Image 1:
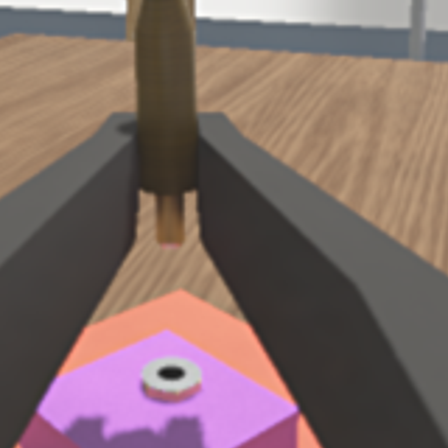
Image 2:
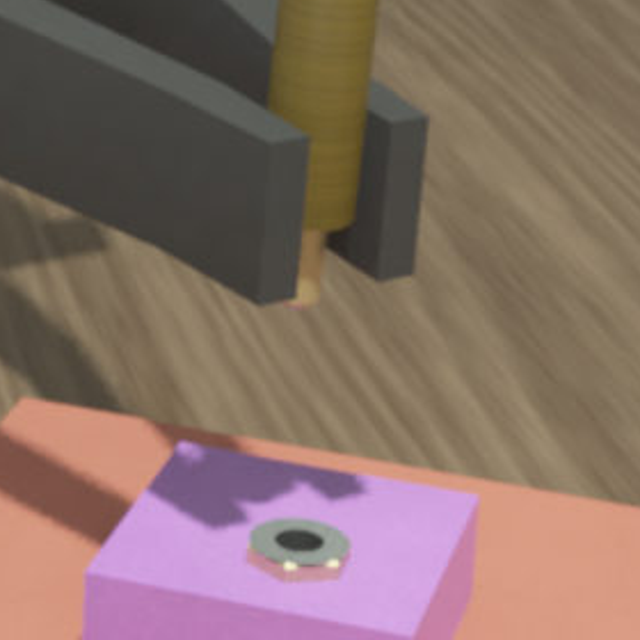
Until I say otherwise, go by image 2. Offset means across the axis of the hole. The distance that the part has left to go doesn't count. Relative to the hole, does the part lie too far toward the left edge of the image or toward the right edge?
It lies too far toward the left edge.
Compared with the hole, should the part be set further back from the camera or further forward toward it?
Further forward
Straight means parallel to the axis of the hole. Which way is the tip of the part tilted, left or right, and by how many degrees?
Left, 3 degrees
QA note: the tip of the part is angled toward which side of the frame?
Left
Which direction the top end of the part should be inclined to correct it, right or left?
It should be inclined to the left.
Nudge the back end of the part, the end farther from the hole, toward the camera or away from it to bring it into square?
Away from it
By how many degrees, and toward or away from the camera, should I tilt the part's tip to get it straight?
2 degrees, toward the camera.
